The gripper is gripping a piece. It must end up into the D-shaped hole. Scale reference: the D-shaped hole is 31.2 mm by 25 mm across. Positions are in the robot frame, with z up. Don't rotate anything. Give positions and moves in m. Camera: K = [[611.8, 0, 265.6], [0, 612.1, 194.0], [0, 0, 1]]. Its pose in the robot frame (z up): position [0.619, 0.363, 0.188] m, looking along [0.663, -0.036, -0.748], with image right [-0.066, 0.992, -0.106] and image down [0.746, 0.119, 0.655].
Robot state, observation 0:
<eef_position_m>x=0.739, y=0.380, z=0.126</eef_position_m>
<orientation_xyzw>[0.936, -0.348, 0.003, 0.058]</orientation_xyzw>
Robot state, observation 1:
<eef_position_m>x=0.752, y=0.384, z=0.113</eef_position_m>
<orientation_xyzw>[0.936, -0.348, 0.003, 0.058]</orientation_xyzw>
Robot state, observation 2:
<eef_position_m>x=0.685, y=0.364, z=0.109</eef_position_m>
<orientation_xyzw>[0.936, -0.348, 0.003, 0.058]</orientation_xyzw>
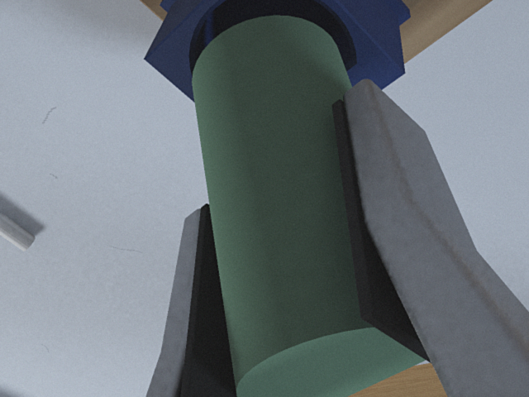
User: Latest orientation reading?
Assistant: [0.936, -0.348, 0.003, 0.058]

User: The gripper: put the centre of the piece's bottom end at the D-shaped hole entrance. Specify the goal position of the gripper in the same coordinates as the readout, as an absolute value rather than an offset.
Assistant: x=0.685, y=0.364, z=0.104
